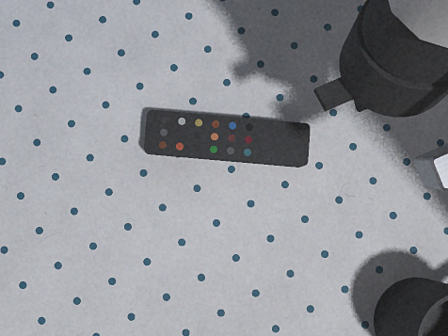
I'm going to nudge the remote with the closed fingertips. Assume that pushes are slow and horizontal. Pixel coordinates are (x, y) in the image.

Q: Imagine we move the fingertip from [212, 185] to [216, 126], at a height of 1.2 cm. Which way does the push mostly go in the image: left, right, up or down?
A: up

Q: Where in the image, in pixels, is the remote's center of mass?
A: [226, 138]

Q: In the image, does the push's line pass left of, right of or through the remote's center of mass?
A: Left of it

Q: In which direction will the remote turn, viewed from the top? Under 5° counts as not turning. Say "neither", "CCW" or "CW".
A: CW
